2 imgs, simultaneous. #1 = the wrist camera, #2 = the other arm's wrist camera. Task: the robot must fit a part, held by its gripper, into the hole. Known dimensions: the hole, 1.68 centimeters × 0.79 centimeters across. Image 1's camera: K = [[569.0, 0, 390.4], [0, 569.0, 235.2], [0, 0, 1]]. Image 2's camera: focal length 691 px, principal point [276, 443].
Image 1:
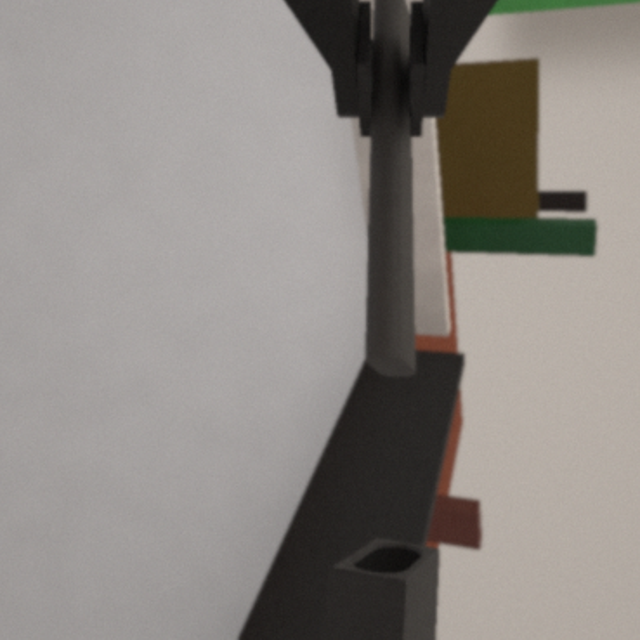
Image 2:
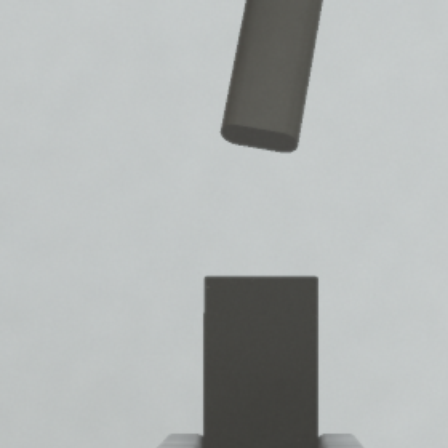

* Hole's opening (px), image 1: [389, 556]
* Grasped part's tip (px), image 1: [391, 367]
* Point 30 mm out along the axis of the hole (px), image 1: [402, 361]
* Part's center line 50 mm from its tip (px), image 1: [392, 128]
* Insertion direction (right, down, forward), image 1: [-0.07, 0.96, -0.27]
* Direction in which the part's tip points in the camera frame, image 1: [0.00, 0.90, -0.44]
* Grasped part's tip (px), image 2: [259, 139]
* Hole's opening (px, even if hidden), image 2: [261, 284]
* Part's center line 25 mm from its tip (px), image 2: [279, 26]
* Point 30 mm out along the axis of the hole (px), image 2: [261, 129]
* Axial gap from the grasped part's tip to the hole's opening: 28.9 mm
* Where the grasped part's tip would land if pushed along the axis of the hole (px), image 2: [259, 287]
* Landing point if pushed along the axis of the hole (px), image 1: [377, 555]
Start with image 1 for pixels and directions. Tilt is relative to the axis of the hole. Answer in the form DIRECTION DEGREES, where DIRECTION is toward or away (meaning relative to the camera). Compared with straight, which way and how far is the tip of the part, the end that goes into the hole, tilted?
toward 11
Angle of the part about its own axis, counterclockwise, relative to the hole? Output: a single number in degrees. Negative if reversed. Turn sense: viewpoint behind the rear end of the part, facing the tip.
2
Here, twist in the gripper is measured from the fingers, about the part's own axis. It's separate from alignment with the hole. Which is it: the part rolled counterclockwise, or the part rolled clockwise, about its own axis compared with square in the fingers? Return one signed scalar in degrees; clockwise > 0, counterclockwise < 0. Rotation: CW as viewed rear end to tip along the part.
15
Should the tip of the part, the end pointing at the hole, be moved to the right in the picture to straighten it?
No
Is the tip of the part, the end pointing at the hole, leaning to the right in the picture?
Yes
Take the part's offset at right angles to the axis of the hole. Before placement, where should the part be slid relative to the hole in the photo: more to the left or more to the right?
It should be slid more to the right.
